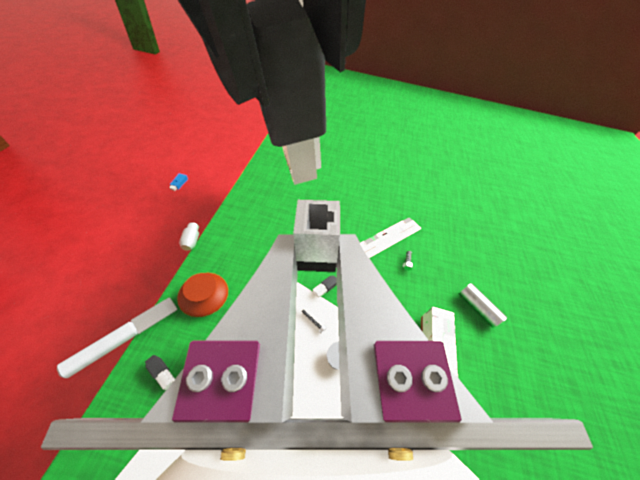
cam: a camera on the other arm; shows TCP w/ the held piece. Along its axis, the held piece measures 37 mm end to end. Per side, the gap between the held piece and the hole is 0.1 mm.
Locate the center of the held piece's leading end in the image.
(300, 167)
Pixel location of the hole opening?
(317, 216)
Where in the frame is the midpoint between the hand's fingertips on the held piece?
(289, 73)
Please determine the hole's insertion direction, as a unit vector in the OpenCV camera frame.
[-0.01, 0.62, 0.79]
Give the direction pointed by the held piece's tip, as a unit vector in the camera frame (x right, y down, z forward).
[0.05, 0.46, 0.89]
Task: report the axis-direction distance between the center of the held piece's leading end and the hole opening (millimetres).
18
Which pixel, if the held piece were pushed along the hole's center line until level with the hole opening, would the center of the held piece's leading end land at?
(302, 212)
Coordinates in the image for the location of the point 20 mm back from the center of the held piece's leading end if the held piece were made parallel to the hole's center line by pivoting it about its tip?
(296, 94)
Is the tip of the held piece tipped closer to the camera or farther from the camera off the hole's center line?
Farther
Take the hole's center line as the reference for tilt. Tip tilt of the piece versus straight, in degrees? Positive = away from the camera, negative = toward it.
+10.7°
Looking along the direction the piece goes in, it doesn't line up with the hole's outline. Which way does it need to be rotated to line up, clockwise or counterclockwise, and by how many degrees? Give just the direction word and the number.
clockwise 19.2
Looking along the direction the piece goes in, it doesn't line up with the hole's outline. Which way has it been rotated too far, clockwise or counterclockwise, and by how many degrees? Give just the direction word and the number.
counterclockwise 19.2
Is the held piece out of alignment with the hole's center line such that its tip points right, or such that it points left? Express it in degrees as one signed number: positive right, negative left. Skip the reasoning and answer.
3.7
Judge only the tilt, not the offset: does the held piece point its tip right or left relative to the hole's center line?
Right
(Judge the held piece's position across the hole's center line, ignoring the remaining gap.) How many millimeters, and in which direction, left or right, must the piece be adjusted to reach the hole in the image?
5 mm, right
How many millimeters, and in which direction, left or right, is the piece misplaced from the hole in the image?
5 mm, left
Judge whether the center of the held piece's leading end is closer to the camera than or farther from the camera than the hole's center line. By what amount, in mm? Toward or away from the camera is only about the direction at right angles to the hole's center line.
2 mm farther
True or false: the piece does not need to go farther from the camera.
True
